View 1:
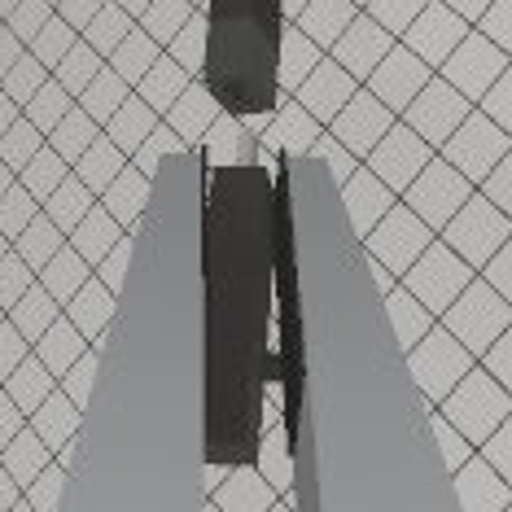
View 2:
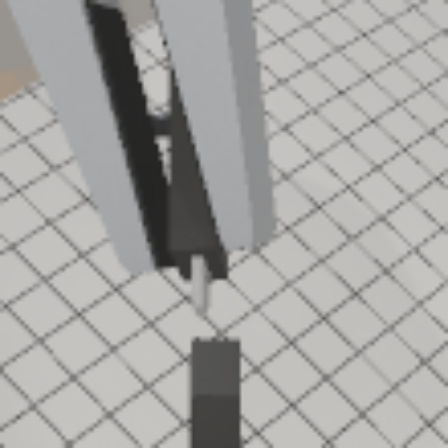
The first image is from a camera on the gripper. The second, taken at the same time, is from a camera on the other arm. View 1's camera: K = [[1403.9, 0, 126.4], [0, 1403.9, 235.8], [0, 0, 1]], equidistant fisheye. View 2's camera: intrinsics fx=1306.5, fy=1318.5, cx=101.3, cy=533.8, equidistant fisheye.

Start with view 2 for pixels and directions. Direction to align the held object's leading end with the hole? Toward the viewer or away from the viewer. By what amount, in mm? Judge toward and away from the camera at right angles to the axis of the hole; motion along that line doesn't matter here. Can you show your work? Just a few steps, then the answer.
View 2: tip at (200, 312), hole at (214, 352)
View 1: tip at (250, 133), hole at (239, 94)
Let g be the gap along the axis, d the offset away from view 2's camera, and s the offset to the right in view 2
s ≈ -1.8 mm
In view 2 it looks 5.1 mm out along the axis: 0.93 g - 0.38 d = 5.1
In view 1 it looks 4.2 mm out along the axis: 0.87 g + 0.45 d + 0.18 s = 4.2
Solving: g = 5.4 mm, d = -0.3 mm
=> away, 0.3 mm

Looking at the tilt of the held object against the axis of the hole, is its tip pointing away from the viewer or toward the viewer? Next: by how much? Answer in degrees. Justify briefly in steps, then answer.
Tip at (200, 312)
10 mm back along its center line: (199, 240)
If it were straight, that would be at (199, 240)
The difference has a component of 0.0 px away from the viewer
At about 3.58 px/mm, that's 0.0 / 3.58 = 0.0 mm
Its tail end leans asin(0.0 / 10) = 0° that way
=> 0°
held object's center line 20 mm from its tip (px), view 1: (236, 298)
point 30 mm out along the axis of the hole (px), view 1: (218, 340)
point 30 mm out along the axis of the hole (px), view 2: (212, 143)
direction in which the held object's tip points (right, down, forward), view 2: [-0.02, 0.97, -0.25]
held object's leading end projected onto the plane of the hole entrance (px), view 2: (200, 352)
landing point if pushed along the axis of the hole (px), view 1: (253, 92)

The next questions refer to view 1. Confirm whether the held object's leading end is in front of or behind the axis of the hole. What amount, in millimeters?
in front, 0.9 mm
